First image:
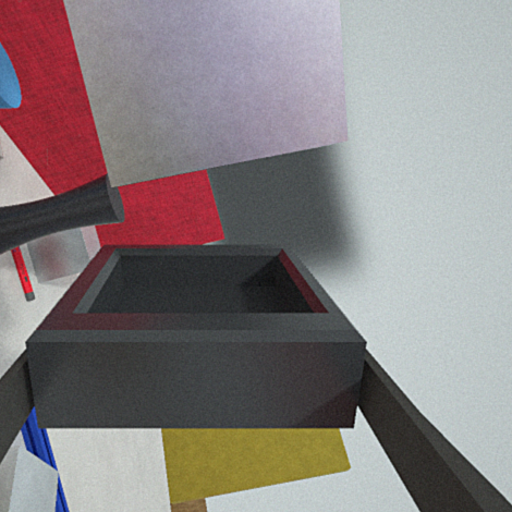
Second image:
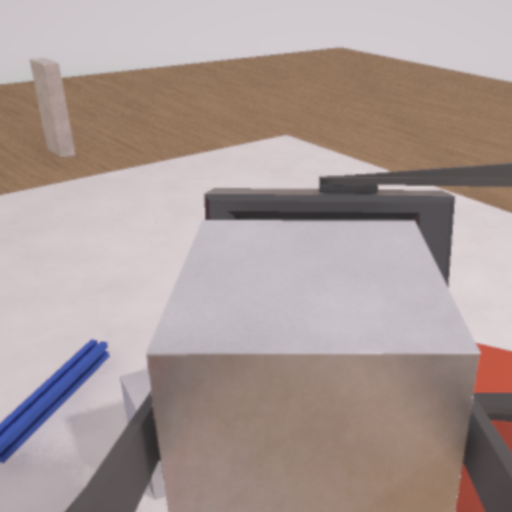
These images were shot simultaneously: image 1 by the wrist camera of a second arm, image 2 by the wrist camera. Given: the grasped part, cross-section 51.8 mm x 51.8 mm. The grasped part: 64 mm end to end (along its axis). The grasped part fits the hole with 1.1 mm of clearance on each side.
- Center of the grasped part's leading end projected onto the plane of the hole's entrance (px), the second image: (309, 287)
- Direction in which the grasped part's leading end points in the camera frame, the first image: [0.19, 0.91, 0.36]
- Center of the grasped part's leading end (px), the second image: (308, 315)
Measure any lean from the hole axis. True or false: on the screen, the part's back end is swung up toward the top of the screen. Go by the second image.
False
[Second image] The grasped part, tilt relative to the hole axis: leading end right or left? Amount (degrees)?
Left, 1 deg
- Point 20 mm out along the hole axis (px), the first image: (200, 203)
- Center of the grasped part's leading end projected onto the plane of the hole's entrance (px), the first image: (219, 269)
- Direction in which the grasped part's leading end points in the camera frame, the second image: [-0.04, -0.49, 0.87]
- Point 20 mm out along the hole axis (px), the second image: (323, 323)
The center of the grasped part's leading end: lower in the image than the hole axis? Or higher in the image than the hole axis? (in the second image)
Higher
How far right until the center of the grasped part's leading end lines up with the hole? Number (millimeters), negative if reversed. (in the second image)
+4.2
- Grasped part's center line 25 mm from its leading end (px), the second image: (310, 364)
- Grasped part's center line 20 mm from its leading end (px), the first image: (208, 75)
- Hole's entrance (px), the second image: (322, 305)
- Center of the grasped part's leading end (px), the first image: (221, 155)
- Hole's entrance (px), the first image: (199, 273)
